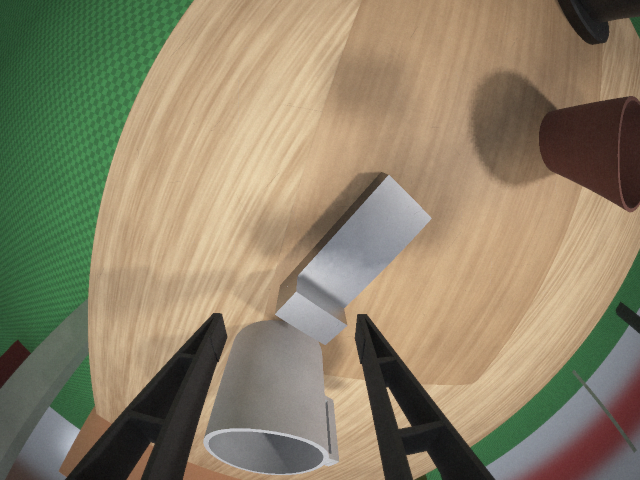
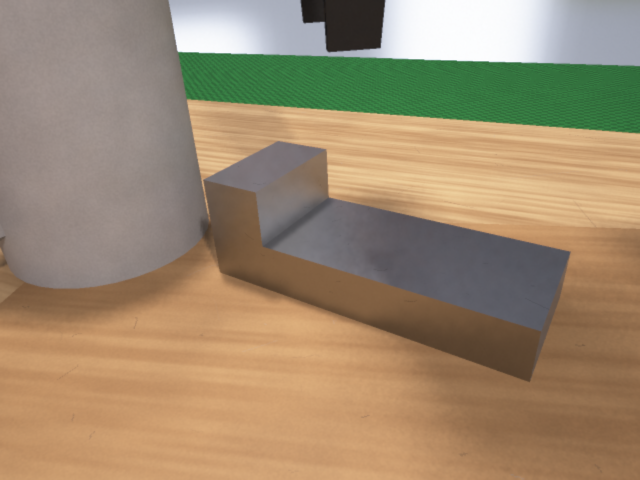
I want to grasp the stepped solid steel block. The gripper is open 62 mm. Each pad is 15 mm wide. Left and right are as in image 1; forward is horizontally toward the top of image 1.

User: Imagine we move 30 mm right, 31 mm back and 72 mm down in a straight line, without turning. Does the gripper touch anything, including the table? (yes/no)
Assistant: yes
